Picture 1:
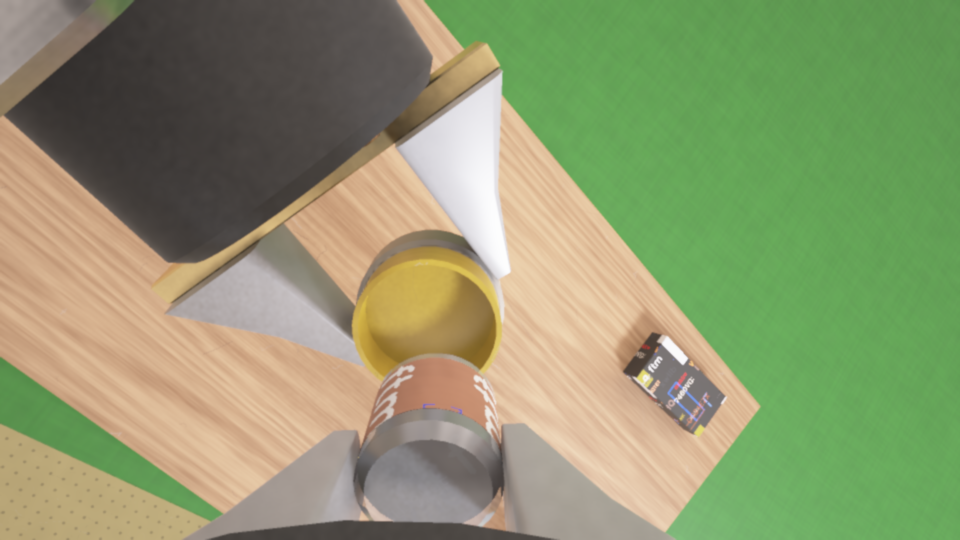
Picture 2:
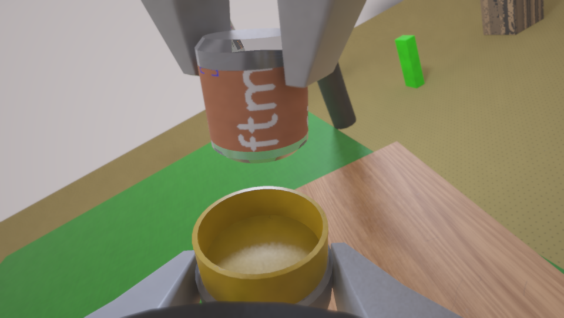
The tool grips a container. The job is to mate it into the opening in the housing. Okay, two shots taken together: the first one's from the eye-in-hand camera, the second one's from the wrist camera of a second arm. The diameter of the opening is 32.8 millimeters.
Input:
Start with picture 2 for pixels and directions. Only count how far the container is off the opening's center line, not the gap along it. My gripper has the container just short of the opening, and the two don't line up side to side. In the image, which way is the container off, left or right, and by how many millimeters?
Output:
Right, 2.1 mm
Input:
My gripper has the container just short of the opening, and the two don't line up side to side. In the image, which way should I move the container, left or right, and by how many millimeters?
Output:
Left, 2.1 mm
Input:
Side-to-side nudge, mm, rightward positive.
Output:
-2.1 mm
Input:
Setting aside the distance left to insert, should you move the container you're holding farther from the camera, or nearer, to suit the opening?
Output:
Nearer
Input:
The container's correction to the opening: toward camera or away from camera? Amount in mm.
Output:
Toward camera, 6.9 mm.
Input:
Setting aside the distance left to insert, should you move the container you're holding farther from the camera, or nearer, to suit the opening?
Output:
Nearer
